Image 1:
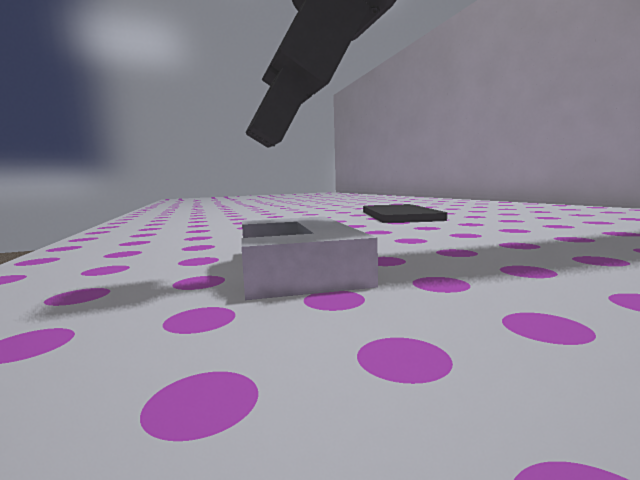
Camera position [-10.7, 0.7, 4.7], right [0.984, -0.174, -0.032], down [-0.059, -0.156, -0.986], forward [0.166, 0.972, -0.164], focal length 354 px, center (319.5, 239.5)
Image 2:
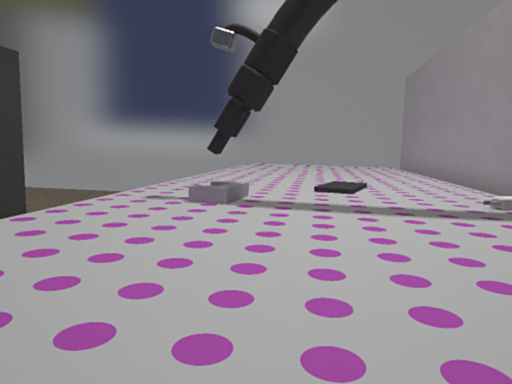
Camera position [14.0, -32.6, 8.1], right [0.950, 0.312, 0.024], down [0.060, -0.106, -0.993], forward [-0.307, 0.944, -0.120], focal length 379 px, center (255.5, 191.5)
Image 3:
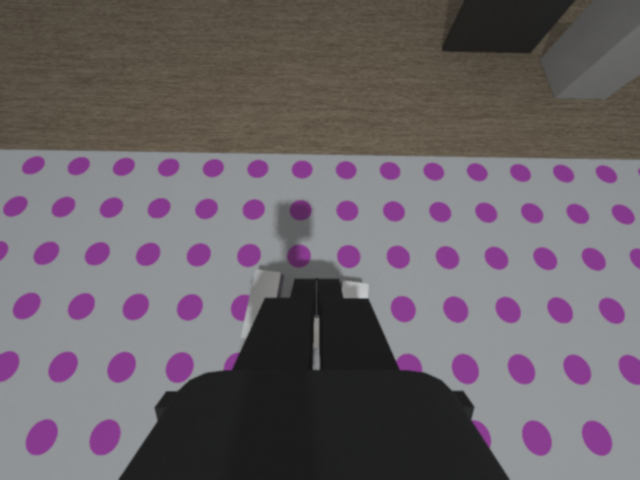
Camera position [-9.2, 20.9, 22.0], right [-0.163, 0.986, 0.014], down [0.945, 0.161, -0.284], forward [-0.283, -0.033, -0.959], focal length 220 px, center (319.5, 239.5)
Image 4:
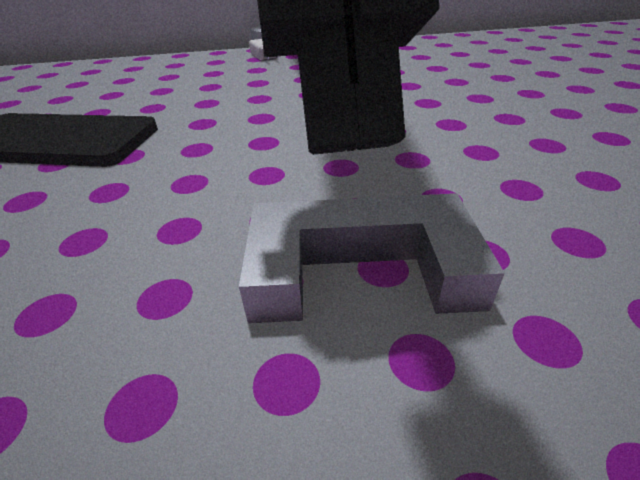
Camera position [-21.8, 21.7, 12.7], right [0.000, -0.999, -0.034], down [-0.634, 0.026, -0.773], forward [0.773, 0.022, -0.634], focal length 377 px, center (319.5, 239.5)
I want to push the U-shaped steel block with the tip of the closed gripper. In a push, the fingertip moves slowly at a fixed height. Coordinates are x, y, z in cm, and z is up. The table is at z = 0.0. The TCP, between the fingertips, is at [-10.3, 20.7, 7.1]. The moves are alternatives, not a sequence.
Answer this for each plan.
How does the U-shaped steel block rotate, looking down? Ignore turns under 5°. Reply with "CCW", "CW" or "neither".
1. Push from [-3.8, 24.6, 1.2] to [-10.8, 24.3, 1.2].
CCW
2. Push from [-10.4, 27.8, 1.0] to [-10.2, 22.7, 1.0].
CCW
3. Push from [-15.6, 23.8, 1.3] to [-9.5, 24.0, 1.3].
CW
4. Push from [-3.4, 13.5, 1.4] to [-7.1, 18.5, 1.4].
CW
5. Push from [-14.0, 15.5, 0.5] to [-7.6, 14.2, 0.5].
CCW
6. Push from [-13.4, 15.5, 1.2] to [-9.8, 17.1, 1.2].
CCW
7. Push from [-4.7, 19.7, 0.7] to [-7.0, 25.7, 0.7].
CCW
